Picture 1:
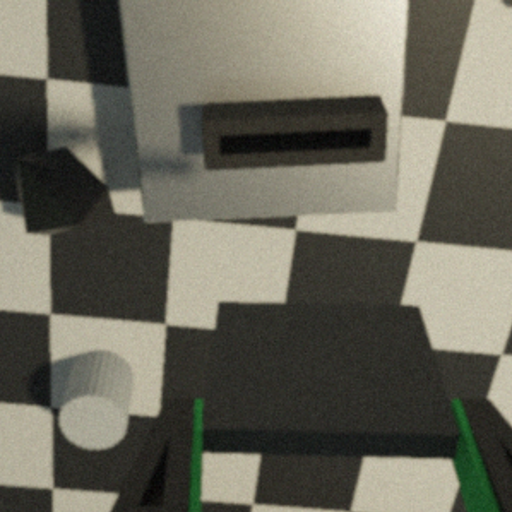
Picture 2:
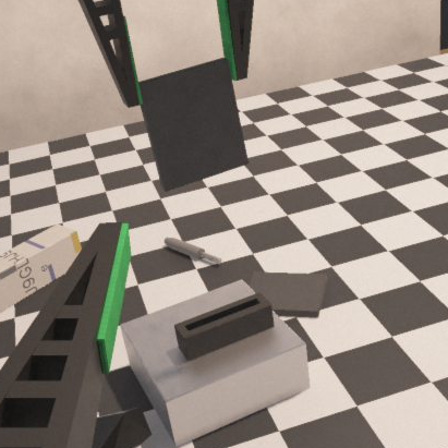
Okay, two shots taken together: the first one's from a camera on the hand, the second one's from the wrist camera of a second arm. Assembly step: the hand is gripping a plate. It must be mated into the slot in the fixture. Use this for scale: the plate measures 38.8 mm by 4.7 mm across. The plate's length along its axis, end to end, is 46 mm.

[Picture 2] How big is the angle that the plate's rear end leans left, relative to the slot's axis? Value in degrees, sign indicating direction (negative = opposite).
+4
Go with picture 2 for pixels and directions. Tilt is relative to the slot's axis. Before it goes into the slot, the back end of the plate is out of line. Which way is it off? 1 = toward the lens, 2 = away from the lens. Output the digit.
2
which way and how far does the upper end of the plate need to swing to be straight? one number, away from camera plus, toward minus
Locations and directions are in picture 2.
-4°
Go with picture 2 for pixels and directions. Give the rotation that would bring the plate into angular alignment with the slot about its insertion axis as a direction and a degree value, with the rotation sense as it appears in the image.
anticlockwise 3 deg
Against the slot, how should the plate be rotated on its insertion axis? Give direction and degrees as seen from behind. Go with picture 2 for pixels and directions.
Anticlockwise 3°
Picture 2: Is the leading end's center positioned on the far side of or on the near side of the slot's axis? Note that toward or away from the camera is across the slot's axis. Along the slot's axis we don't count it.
near side
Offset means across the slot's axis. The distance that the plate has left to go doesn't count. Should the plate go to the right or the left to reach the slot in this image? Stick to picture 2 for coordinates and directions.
The left
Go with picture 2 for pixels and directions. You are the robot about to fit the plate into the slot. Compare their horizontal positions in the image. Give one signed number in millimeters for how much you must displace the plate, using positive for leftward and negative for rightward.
+2.4 mm
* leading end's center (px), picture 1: (317, 313)
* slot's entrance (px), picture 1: (294, 141)
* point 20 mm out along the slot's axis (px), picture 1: (299, 170)
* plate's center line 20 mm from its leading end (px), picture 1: (321, 362)
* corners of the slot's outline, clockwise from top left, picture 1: (218, 135), (371, 128), (370, 147), (219, 155)
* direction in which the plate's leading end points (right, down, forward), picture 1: [0.04, -0.52, 0.85]
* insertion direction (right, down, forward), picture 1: [0.00, -0.59, 0.81]
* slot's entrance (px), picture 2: (223, 314)
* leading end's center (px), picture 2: (206, 176)
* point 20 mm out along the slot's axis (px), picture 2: (217, 280)
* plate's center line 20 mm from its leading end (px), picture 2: (195, 132)
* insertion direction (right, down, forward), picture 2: [0.13, 0.87, 0.48]
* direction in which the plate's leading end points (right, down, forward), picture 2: [0.20, 0.88, 0.42]
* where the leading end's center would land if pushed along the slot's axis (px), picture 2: (229, 321)
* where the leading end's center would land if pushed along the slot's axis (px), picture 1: (295, 167)
